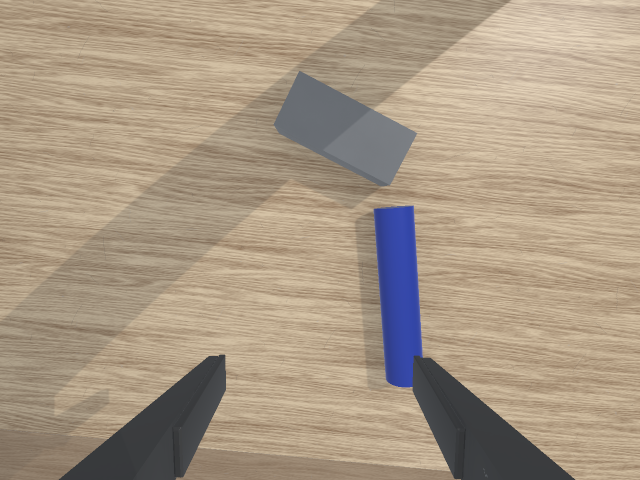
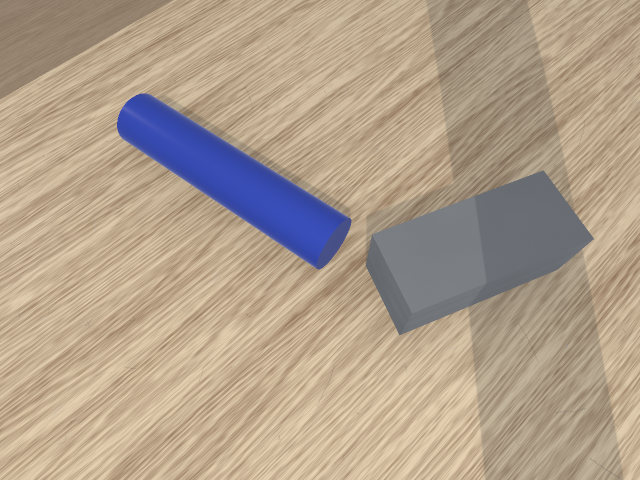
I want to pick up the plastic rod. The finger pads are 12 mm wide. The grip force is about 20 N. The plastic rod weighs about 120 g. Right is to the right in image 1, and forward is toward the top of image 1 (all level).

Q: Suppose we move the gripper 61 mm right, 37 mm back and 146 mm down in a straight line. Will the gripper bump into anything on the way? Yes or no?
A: No
